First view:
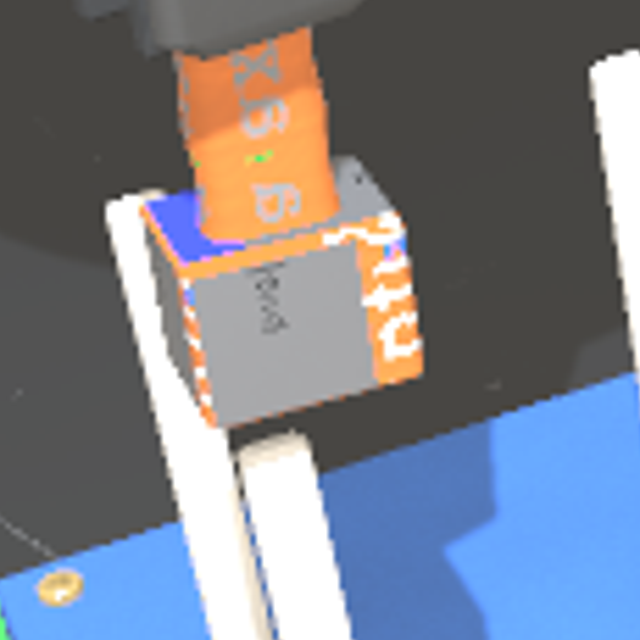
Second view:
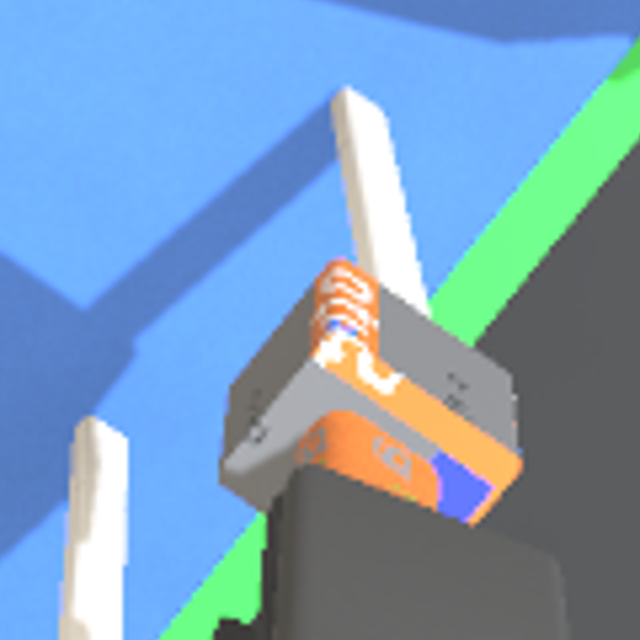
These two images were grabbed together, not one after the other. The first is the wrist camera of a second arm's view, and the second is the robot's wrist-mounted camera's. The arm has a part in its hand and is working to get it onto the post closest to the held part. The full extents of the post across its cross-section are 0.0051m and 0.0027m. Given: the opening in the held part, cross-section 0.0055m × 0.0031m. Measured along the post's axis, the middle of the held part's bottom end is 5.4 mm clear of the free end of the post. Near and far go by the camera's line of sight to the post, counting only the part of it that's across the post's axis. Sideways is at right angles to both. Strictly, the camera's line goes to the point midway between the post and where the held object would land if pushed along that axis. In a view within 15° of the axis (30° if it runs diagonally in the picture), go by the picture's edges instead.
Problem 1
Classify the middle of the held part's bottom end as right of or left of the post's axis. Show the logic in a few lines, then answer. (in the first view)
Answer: Leading end at (294, 364), post at (271, 443)
Gap along the axis ≈ 5.4 mm
Pushed straight on, it lands at (307, 423)
Its miss has a component of 40.3 px right
Scale that way ≈ 13.92 px/mm
Offset = 40.3 / 13.92 = 2.9 mm
So: right

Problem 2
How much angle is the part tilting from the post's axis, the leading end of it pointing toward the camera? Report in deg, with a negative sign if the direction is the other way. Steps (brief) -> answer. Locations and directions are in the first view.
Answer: If it were straight, the part would be seen about 57° from end-on
It's seen about 61° from end-on
Its tail end leans 61 - 57 = 4° away from the camera, so its leading end points toward the camera
So: 4

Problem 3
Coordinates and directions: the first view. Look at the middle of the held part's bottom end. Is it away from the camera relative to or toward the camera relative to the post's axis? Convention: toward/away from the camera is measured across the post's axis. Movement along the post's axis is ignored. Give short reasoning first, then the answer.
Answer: The first view: leading end at (294, 364), post at (271, 443)
The second view: leading end at (369, 385), post at (407, 363)
Let g be the gap along the axis, d the offset away from the first view's camera, and s the offset to the right in the first view
s ≈ 2.9 mm
In the first view it looks 5.4 mm out along the axis: 0.83 g + 0.56 d = 5.4
In the second view it looks -2.9 mm across the axis (right is positive): -0.84 d - 0.54 s = -2.9
Solving: g = 5.4 mm, d = 1.6 mm
So: away

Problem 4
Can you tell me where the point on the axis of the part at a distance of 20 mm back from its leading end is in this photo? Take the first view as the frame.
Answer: (255, 123)

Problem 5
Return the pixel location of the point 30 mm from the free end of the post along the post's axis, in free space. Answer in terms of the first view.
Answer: (192, 98)

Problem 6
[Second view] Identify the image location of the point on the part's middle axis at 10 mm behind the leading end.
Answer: (369, 452)

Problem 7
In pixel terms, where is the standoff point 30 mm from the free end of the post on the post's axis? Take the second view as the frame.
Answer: (448, 573)

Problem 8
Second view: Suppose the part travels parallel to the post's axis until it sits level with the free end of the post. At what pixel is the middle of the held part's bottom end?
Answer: (364, 352)
